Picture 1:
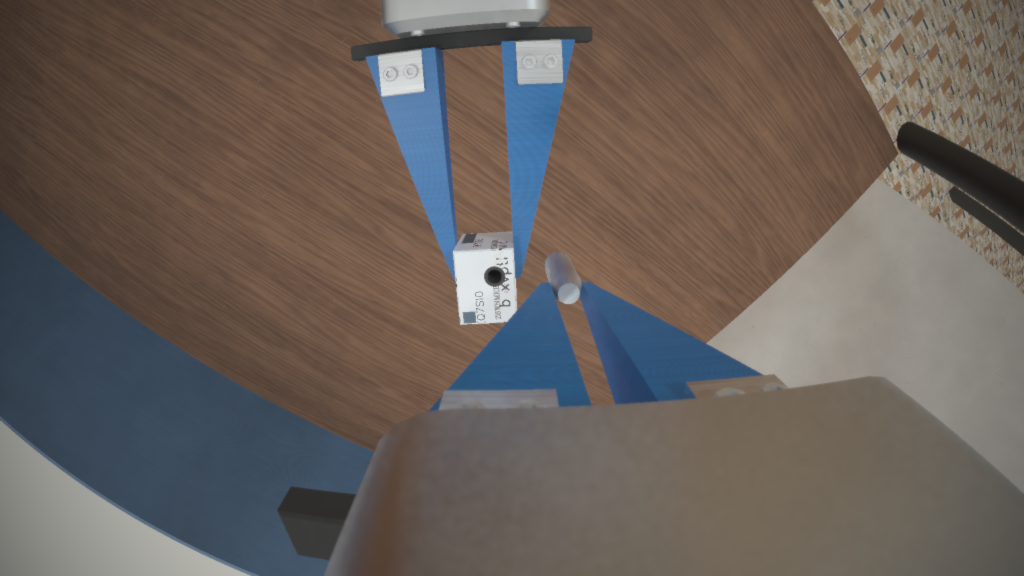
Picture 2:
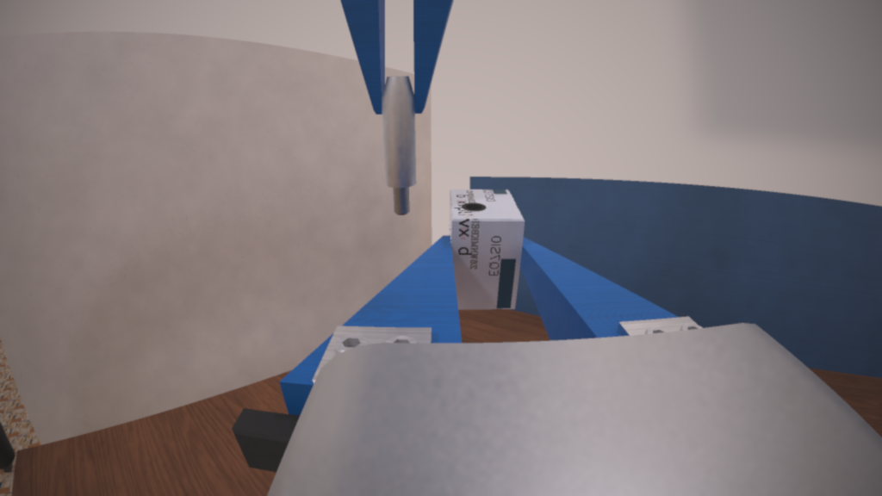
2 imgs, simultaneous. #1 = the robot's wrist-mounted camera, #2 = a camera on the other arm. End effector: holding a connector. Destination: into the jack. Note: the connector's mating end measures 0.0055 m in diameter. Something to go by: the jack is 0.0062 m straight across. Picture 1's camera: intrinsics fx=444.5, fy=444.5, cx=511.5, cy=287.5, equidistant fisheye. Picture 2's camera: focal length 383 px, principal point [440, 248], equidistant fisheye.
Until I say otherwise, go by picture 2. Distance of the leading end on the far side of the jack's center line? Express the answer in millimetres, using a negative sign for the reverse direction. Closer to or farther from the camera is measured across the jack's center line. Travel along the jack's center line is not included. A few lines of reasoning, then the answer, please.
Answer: Picture 2: leading end at [401, 213], jack at [474, 207]
Picture 1: leading end at [555, 258], jack at [494, 276]
Let g be the gap along the axis, d the offset away from picture 2's camera, and s the offset to the right in picture 2
s ≈ -25.6 mm
In picture 2 it looks -3.0 mm out along the axis: 0.94 g + 0.35 d + 0.03 s = -3.0
In picture 1 it looks -10.9 mm out along the axis: 0.29 g + 0.94 d + 0.19 s = -10.9
Solving: g = 0.0 mm, d = -6.4 mm
=> -6.4
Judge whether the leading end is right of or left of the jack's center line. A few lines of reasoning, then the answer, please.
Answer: Leading end at [401, 213], jack at [474, 207]
Gap along the axis ≈ 0.2 mm
Pushed straight in, it lands at [401, 213]
Its miss has a component of 72.4 px left
Scale that way ≈ 2.83 px/mm
Offset = 72.4 / 2.83 = 25.6 mm
=> left
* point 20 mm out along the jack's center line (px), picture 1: [492, 291]
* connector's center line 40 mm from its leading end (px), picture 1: [566, 287]
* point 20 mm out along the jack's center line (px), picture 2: [475, 153]
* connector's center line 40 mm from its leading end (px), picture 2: [398, 96]
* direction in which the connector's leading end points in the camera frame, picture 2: [0.00, 0.89, 0.46]
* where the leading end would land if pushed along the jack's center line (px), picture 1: [555, 258]
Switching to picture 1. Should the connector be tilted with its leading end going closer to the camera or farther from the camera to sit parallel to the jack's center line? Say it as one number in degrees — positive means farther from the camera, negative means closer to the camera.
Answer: 0
